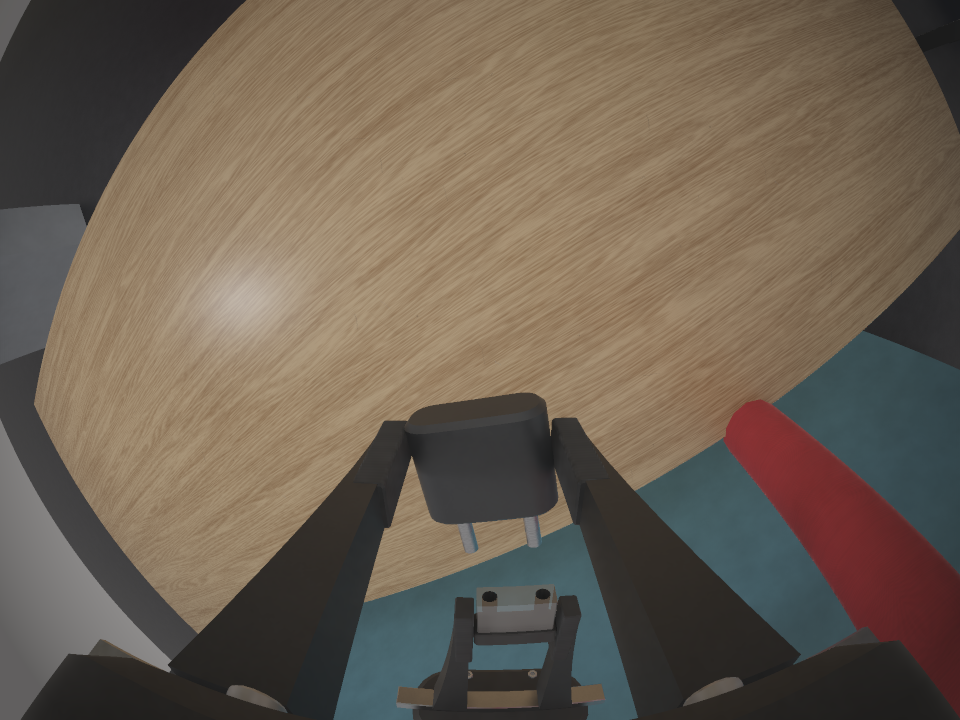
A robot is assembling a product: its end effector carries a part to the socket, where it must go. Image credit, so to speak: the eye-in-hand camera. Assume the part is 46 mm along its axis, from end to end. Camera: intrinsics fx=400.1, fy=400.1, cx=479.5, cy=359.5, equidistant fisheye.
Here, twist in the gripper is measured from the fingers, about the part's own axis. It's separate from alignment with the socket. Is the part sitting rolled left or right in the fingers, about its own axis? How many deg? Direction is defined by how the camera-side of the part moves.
6° left
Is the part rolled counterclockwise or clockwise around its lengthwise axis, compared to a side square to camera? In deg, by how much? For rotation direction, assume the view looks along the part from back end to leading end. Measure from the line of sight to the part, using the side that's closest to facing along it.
11° clockwise
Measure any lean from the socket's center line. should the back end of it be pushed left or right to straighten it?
right
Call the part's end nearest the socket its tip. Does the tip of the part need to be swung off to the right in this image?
No.
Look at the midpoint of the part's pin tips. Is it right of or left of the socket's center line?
Left
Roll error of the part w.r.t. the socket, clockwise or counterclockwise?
Clockwise
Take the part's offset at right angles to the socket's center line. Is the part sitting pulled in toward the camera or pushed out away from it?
Pulled in toward the camera, 7 mm.
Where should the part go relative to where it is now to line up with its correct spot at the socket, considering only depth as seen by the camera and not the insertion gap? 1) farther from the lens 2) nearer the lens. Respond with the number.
1
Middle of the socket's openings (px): (516, 595)
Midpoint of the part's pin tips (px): (502, 547)
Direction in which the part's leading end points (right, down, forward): [0.19, 0.95, 0.25]
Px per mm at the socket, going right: 2.8
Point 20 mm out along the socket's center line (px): (518, 556)
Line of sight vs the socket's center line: 41°
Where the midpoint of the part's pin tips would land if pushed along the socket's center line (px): (501, 610)
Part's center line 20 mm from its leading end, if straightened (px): (503, 493)
